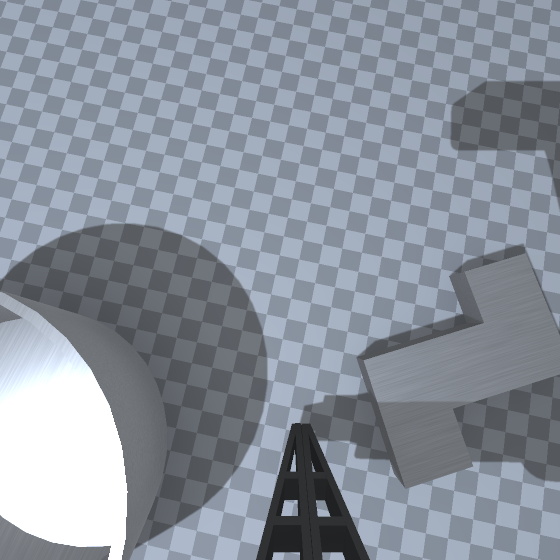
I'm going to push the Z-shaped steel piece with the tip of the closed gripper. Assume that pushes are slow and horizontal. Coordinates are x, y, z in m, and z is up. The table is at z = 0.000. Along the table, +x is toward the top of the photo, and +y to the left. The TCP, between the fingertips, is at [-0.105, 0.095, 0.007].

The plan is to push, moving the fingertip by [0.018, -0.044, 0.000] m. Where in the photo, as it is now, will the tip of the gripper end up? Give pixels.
[399, 388]

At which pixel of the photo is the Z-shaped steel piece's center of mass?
[460, 363]

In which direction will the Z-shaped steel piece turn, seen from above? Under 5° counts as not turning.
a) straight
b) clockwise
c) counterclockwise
a

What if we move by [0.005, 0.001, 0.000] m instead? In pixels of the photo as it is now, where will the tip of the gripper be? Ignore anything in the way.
[297, 419]

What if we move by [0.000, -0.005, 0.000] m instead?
[311, 430]

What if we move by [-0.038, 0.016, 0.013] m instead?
[262, 546]

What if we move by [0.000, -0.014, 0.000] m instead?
[333, 430]
